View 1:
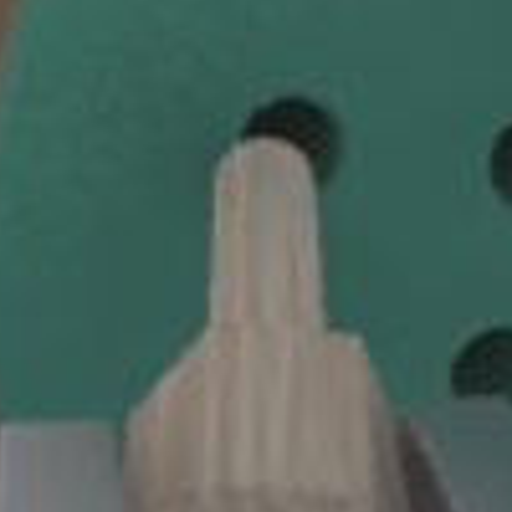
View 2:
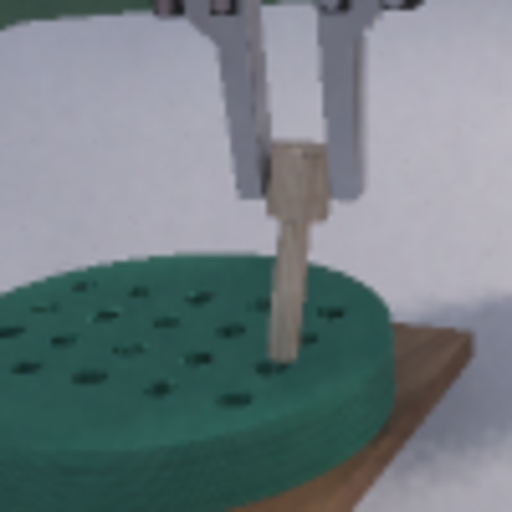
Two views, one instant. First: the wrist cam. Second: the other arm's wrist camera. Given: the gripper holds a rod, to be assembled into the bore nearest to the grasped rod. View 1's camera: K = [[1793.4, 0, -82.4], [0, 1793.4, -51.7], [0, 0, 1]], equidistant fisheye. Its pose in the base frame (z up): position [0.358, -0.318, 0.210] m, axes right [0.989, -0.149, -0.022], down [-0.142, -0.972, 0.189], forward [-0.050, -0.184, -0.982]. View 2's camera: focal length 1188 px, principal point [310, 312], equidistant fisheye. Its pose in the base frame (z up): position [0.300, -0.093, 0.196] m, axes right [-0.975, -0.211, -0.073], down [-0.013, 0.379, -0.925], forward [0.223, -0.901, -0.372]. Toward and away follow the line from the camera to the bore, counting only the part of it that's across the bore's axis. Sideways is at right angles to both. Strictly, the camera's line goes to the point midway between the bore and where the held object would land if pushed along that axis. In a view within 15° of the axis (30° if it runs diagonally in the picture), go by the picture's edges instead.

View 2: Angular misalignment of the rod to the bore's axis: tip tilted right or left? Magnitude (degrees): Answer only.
left, 10°
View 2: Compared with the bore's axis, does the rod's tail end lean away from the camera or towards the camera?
away
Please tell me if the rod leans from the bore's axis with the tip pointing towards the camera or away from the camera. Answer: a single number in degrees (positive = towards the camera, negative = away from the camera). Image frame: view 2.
2
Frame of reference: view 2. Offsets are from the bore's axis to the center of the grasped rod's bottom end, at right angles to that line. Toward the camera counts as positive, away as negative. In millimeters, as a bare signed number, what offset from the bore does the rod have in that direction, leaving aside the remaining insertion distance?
-1
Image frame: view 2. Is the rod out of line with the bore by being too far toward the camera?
No
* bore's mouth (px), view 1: [290, 149]
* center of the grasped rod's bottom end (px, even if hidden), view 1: [263, 180]
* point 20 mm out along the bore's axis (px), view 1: [338, 229]
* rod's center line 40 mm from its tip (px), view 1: [268, 437]
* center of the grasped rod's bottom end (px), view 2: [281, 358]
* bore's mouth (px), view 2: [270, 367]
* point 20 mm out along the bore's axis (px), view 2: [263, 296]
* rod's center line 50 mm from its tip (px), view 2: [300, 172]
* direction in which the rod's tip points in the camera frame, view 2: [-0.10, 0.94, 0.33]
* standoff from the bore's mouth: 2 mm
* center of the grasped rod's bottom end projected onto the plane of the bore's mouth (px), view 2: [282, 364]
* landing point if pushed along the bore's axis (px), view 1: [260, 172]
